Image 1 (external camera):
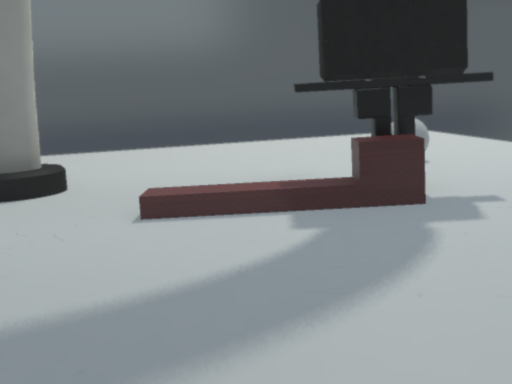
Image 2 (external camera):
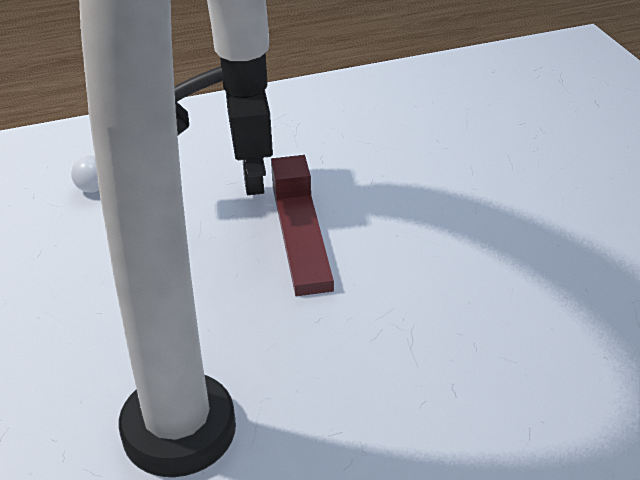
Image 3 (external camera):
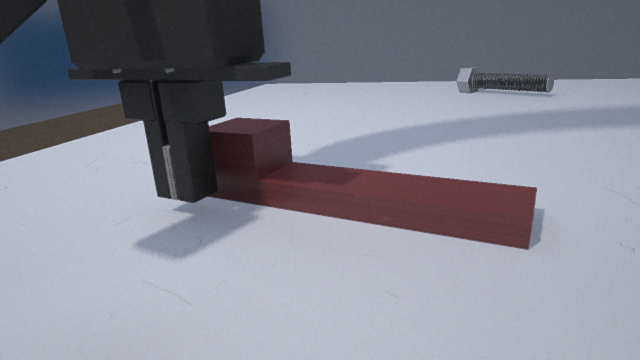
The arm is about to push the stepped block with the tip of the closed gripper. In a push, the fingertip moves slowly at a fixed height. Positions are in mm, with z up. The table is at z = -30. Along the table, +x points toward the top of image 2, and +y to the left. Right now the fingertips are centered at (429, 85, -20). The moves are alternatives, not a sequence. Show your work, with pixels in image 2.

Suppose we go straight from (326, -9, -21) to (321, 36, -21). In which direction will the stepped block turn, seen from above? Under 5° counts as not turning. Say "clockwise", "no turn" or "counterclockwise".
Center of mass: (297, 214)
Path: (345, 251) to (299, 254)
Looking along the push, its line passes 57 mm left of the center of mass.
Pushing on the left turns it clockwise.
Answer: clockwise

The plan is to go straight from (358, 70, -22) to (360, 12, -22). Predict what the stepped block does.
Center of mass: (297, 214)
Path: (265, 231) to (323, 228)
Looking along the push, its line passes 19 mm right of the center of mass.
Pushing on the right turns it counterclockwise.
Answer: It slides, and turns counterclockwise by about 35° (seen from above).

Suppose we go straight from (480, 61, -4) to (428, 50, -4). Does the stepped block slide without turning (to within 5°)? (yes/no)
Center of mass: (297, 214)
Path: (278, 146) to (287, 175)
Looking along the push, its line passes 1 mm right of the center of mass.
That leaves almost no lever to turn it.
Answer: yes

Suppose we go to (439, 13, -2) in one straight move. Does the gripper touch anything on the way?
Path of the gripper's tip: (254, 187) to (322, 166)
Height above the table: 10 mm to 28 mm
After 12 mm, a finger hits the stepped block at (273, 169).
Answer: Yes

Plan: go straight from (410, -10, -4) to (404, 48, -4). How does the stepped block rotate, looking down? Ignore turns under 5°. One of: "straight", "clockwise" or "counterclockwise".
Center of mass: (297, 214)
Path: (345, 184) to (288, 188)
Looking along the push, its line passes 27 mm right of the center of mass.
Pushing on the right turns it counterclockwise.
Answer: counterclockwise

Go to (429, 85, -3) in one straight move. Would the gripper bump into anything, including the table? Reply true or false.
Path of the gripper's tip: (254, 187) to (253, 174)
Height above the table: 10 mm to 27 mm
Nothing is in the way.
Answer: false
